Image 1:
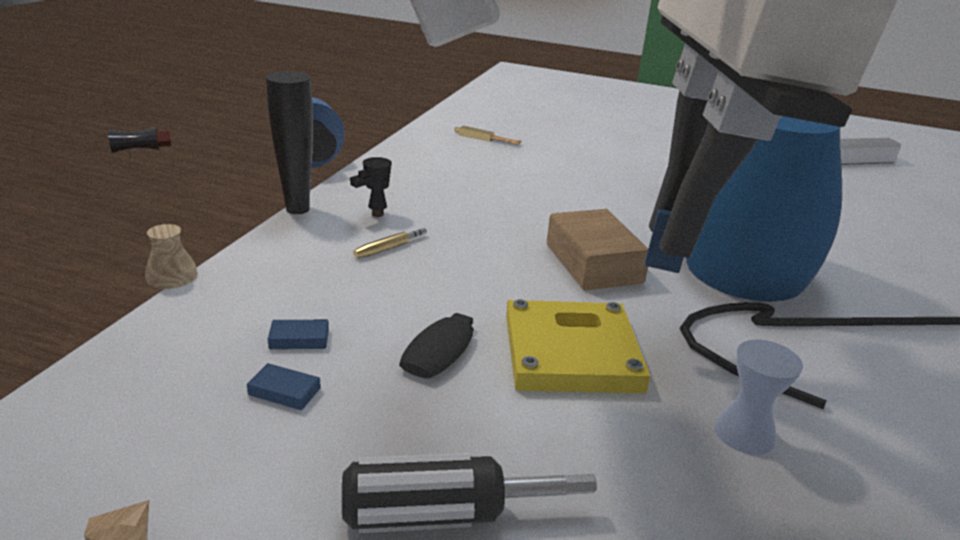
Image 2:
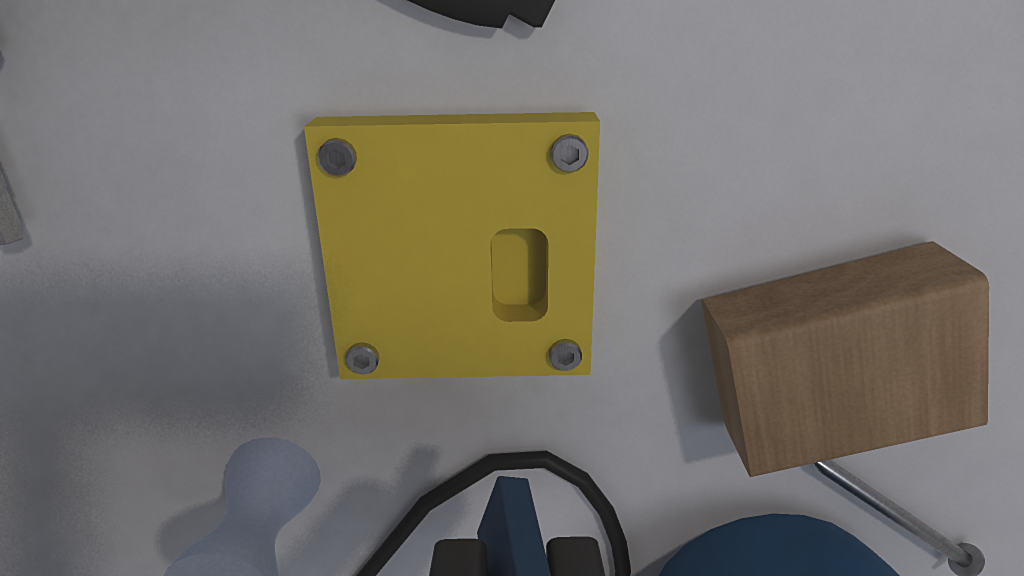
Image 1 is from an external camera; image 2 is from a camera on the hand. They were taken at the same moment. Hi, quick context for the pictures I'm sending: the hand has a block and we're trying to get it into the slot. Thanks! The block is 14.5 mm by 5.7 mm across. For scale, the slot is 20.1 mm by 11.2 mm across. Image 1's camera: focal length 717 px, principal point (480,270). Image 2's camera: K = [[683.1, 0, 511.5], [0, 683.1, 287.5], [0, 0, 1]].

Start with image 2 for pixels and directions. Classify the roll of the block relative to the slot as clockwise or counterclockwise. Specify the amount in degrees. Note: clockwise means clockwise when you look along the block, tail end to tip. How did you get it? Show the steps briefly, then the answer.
Across its tip, its midline runs from (489,503) to (513,505)
Matched to the slot, that would run from (489,506) to (514,502)
So it's rolled about 17° clockwise
So: 17° clockwise
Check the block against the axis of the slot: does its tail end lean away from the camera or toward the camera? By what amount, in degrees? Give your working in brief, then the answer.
If it were straight, the block would be seen about 42° from end-on
It's seen about 49° from end-on
Its tail end leans 49 - 42 = 7° away from the camera, so its tip points toward the camera
So: 7° away
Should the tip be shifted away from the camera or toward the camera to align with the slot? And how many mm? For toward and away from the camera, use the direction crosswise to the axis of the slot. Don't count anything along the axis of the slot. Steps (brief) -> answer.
Image 2: tip at (501,504), slot at (519,276)
Image 1: tip at (661,268), slot at (577,319)
Let g be the gap along the axis, d the offset away from image 2's camera, and s the offset to the right in image 2
s ≈ -3.9 mm
In image 2 it looks 40.2 mm out along the axis: 0.41 g + 0.91 d + 0.03 s = 40.2
In image 1 it looks 26.9 mm out along the axis: 0.84 g + 0.13 d + 0.53 s = 26.9
Solving: g = 29.7 mm, d = 30.9 mm
So: 30.9 mm toward
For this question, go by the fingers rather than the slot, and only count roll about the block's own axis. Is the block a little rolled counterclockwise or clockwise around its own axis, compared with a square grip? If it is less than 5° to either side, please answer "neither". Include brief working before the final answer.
Across its tip, its midline runs from (489,503) to (513,505)
Square in the fingers, that would run from (489,506) to (514,502)
So it's rolled about 17° clockwise
So: clockwise
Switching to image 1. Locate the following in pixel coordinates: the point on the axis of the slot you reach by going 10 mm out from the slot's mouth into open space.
(580,300)
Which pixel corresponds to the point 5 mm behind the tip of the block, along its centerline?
(664,257)
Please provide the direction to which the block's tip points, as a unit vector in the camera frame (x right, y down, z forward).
[-0.16, 0.92, 0.36]
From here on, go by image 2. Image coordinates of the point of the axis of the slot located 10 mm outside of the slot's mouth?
(520,298)
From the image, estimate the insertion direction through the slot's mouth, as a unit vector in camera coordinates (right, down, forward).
[-0.01, -0.42, 0.91]
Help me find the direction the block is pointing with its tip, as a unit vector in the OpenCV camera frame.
[-0.16, -0.50, 0.85]
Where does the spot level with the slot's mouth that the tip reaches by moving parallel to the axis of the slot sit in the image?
(502,406)
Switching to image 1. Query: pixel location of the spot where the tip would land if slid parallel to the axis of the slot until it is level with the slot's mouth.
(648,327)
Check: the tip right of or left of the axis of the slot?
right
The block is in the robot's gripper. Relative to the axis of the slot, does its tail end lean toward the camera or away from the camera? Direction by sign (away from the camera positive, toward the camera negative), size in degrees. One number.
10
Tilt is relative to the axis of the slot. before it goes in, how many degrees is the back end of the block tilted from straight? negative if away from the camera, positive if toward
-10°
